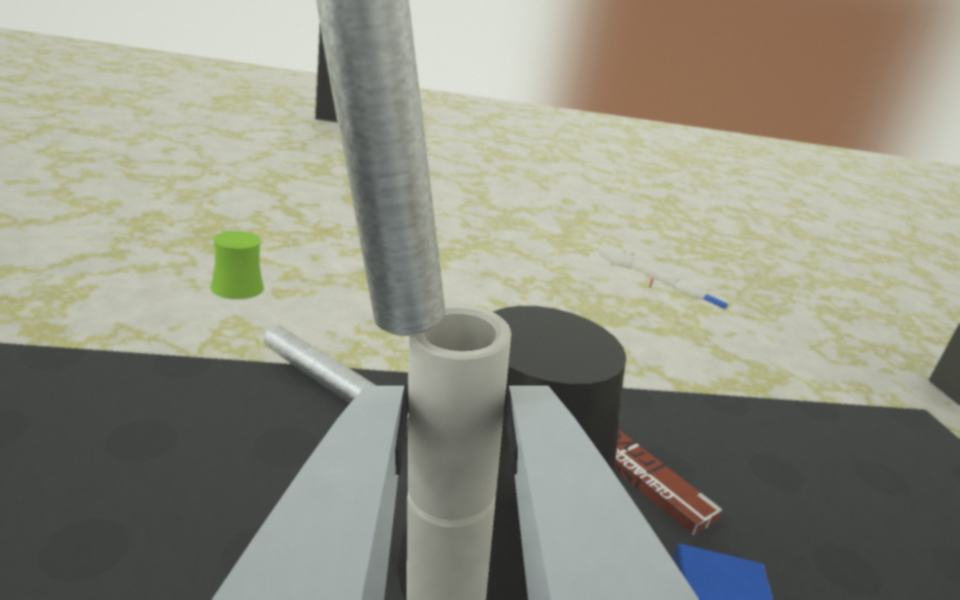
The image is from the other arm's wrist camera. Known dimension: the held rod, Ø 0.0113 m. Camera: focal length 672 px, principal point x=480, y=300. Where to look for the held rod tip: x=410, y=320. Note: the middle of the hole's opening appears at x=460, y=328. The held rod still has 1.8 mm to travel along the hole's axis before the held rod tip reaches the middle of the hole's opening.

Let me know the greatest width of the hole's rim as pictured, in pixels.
73 px
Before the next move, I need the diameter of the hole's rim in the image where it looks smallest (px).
38 px
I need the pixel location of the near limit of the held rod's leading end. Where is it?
x=409, y=335
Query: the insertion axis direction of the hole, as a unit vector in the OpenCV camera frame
[-0.06, 0.87, 0.49]
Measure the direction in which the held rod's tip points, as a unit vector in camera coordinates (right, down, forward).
[0.07, 0.86, 0.51]
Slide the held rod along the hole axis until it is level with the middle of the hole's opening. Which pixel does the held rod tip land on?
x=410, y=330
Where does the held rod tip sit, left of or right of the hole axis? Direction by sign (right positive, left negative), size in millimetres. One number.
-7.9
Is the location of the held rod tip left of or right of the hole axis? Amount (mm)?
Left, 7.9 mm
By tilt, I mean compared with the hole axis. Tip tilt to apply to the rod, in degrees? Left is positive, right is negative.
+8°
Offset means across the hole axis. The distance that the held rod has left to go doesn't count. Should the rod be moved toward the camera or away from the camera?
away from the camera
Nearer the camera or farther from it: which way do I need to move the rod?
Farther from it.
